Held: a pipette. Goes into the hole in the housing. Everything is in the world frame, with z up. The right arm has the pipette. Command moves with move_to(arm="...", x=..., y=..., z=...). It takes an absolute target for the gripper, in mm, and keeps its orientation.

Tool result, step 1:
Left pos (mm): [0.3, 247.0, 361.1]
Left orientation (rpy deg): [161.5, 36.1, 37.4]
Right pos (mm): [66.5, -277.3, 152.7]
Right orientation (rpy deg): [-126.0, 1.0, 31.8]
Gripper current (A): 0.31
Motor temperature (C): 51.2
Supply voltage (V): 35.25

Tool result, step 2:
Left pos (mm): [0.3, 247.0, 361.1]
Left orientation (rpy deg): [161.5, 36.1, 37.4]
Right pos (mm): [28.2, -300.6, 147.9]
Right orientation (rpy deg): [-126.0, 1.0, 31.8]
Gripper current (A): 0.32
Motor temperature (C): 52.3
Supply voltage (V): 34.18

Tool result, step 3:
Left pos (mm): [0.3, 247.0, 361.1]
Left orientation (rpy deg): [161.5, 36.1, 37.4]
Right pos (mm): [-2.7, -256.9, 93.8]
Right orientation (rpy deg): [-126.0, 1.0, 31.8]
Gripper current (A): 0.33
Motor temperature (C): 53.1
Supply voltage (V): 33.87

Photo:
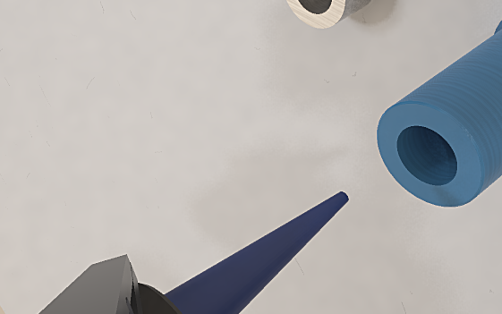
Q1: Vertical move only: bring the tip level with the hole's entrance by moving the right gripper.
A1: move_to(arm="right", x=-2.7, y=-256.9, z=76.6)

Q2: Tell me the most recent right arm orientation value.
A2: [-126.0, 1.0, 31.8]

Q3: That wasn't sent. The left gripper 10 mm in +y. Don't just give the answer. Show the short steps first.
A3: Now at [0.3, 247.0, 361.1]
Move by [0.0, 10.0, 0.0]
x: 0.3 + 0.0 = 0.3
y: 247.0 + 10.0 = 257.0
z: 361.1 + 0.0 = 361.1
Final answer: move_to(arm="left", x=0.3, y=257.0, z=361.1)

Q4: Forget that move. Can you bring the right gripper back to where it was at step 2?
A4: move_to(arm="right", x=28.2, y=-300.6, z=147.9)
